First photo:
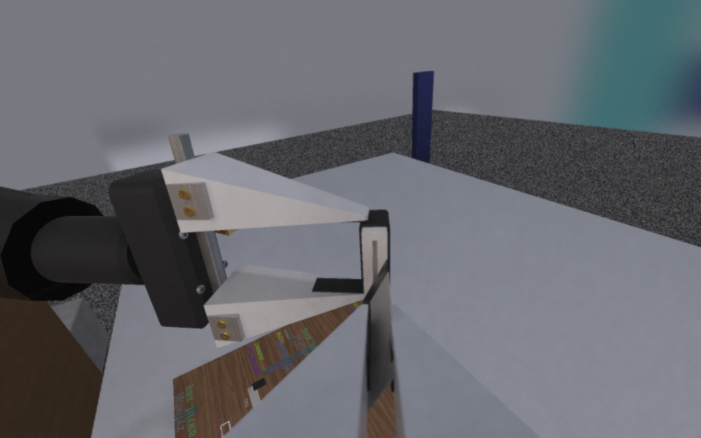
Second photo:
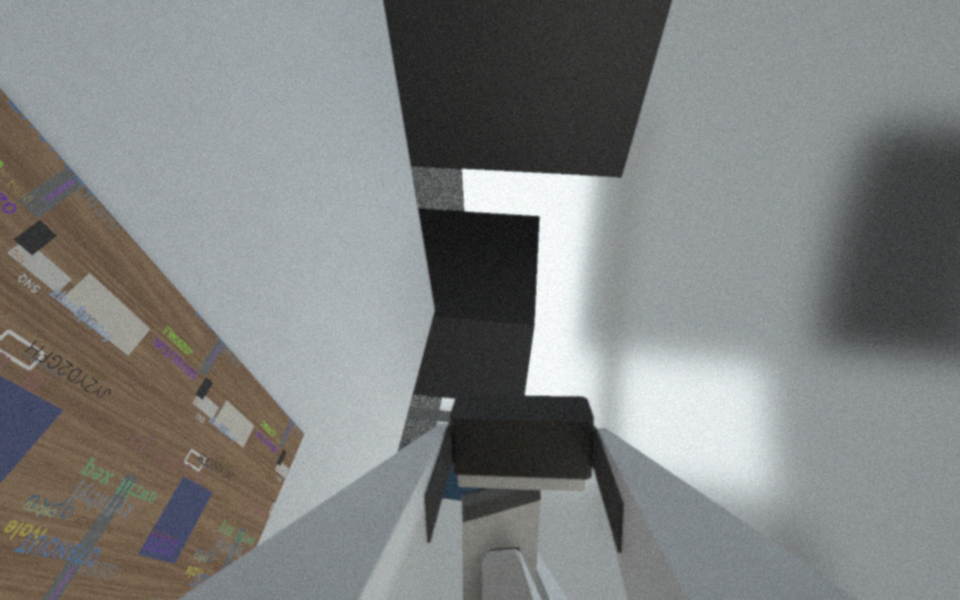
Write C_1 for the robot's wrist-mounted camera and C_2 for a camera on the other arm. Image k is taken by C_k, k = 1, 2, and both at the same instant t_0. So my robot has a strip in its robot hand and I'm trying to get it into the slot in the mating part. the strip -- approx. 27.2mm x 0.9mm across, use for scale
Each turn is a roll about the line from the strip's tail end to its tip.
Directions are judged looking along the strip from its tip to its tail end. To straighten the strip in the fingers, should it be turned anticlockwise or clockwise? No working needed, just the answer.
Clockwise

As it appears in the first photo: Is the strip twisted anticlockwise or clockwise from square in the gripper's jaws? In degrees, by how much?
Clockwise, 26.0°

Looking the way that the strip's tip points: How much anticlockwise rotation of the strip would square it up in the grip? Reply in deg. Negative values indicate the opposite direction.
26.0

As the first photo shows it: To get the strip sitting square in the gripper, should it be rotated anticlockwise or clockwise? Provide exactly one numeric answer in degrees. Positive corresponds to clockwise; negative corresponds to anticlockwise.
-26.0
